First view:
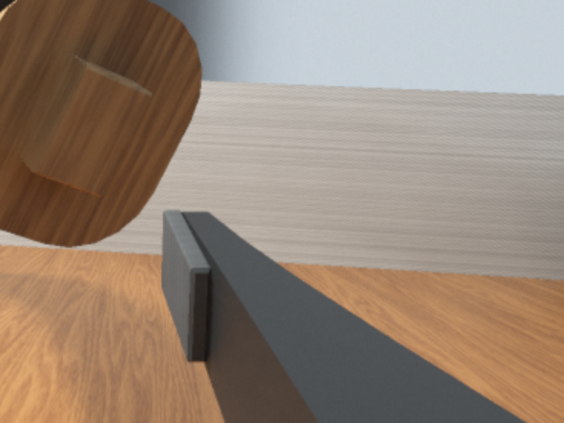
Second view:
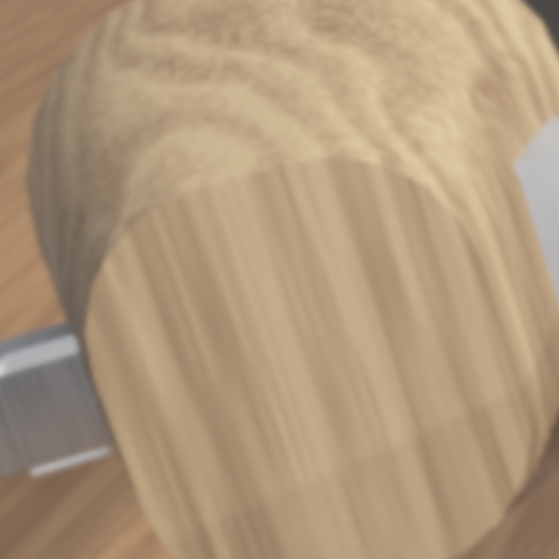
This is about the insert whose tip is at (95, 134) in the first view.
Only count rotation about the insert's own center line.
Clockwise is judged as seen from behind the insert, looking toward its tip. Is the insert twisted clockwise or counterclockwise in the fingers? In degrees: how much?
counterclockwise, 17°
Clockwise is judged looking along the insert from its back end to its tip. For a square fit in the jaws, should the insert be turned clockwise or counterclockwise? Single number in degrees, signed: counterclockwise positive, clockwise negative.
-17
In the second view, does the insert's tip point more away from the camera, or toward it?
away
